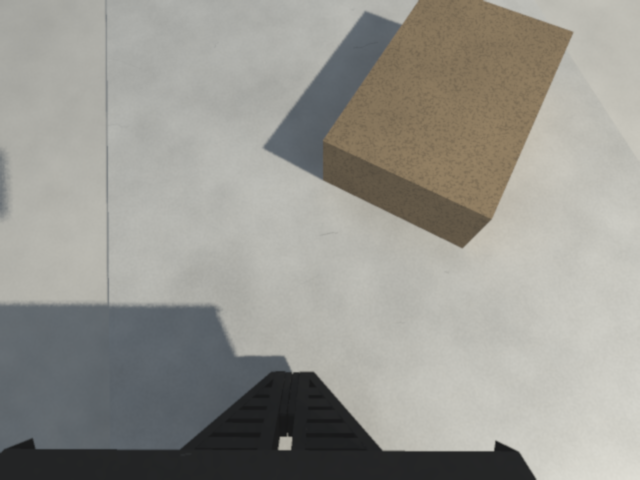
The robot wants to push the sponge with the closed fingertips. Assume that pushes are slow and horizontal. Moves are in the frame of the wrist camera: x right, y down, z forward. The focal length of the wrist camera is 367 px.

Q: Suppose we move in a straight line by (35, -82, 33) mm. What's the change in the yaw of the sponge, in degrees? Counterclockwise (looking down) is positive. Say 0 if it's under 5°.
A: -7
